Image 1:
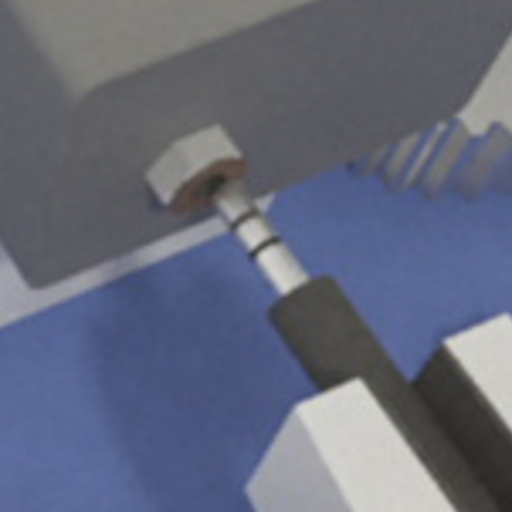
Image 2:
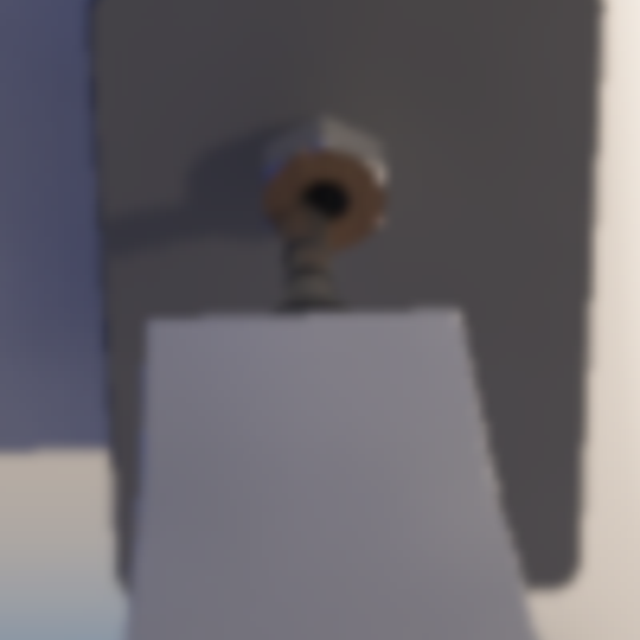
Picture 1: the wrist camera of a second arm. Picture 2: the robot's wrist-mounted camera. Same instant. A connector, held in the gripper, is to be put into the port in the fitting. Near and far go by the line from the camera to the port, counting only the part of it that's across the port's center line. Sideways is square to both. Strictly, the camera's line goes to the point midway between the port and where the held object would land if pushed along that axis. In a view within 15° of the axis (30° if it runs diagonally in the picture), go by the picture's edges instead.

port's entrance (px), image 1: [207, 185]
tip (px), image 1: [221, 187]
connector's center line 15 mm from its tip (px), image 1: [305, 305]
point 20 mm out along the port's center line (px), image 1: [322, 346]
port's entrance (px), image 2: [324, 200]
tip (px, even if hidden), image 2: [305, 224]
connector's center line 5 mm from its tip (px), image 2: [307, 264]
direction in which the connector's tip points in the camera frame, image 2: [-0.01, -0.36, 0.93]
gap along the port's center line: 0 mm
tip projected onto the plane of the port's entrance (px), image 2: [305, 223]
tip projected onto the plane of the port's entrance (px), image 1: [220, 186]
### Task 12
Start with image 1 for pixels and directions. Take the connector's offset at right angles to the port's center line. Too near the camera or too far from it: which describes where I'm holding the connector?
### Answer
Too far from it.
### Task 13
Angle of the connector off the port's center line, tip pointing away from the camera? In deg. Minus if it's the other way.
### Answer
0.4
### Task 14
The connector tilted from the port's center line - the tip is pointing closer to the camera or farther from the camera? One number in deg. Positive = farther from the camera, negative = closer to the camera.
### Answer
0.4
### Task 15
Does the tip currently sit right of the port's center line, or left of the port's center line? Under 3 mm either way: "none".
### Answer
none
